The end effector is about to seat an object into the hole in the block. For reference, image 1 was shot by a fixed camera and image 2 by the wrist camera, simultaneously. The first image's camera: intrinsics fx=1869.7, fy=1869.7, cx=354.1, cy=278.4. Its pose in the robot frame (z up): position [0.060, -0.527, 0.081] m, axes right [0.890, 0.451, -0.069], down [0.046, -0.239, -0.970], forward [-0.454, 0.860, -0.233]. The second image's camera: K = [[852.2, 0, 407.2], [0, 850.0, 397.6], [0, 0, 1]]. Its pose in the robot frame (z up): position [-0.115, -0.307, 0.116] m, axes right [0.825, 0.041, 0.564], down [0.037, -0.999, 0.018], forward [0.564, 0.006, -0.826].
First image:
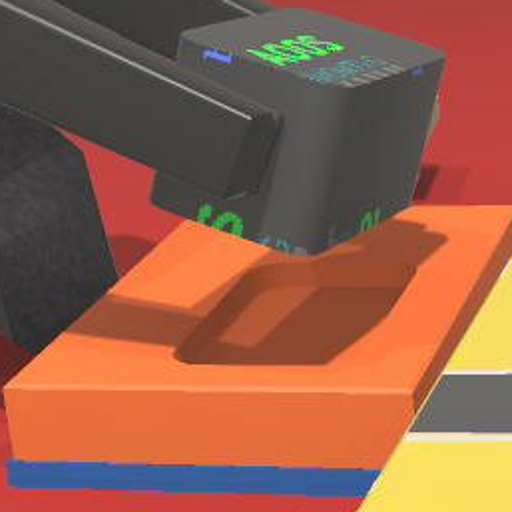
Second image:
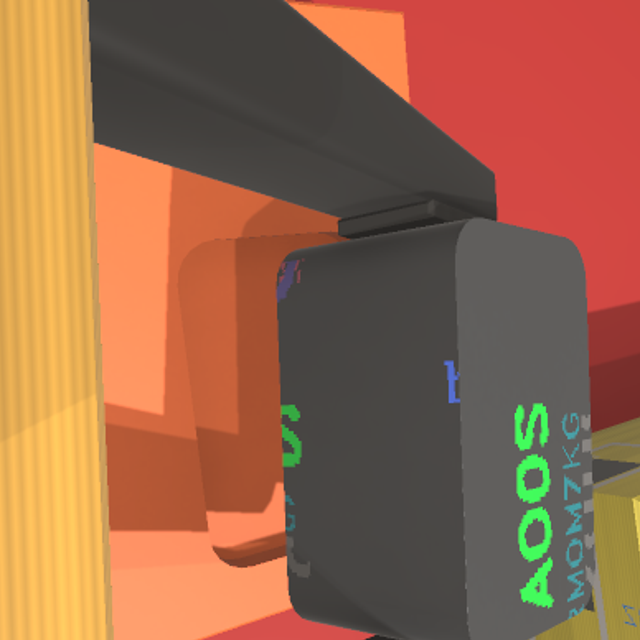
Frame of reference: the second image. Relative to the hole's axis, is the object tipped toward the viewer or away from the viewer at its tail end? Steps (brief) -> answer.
Leading end at (361, 430)
20 mm back along its center line: (513, 431)
If it were straight, that would be at (474, 460)
The difference has a component of 38.3 px away from the viewer
At about 7.73 px/mm, that's 38.3 / 7.73 = 5.0 mm
Its tail end leans asin(5.0 / 20) = 14° that way, so its leading end points toward the viewer
So: Away
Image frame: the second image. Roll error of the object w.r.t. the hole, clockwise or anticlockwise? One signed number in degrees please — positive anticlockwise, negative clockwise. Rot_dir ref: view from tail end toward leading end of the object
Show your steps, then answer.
Across its leading end, its midline runs from (355, 255) to (368, 603)
Matched to the hole, that would run from (337, 255) to (384, 595)
So it's rolled about 9° clockwise
So: -9
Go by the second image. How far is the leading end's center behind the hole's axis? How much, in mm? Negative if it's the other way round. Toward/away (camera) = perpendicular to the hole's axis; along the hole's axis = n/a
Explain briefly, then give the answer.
The second image: leading end at (361, 430), hole at (291, 398)
The first image: leading end at (285, 201), hole at (300, 309)
Let g be the gap along the axis, d the offset away from the second image's camera, and s the offset downward in the second image
s ≈ 1.7 mm
In the second image it looks 8.5 mm out along the axis: 0.47 g + 0.88 d - 0.01 s = 8.5
In the first image it looks 14.8 mm out along the axis: 0.94 g - 0.22 d - 0.25 s = 14.8
Solving: g = 16.4 mm, d = 0.9 mm
So: +0.9
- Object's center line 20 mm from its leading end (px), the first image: (316, 60)
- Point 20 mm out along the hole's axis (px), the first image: (285, 172)
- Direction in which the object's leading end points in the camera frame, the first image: [-0.22, 0.92, 0.32]
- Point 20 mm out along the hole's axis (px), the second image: (376, 418)
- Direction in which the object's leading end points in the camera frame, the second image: [-0.78, 0.02, 0.62]
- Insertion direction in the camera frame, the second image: [-0.57, -0.11, 0.81]
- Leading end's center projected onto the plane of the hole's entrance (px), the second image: (294, 412)
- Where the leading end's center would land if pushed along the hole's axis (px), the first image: (297, 314)
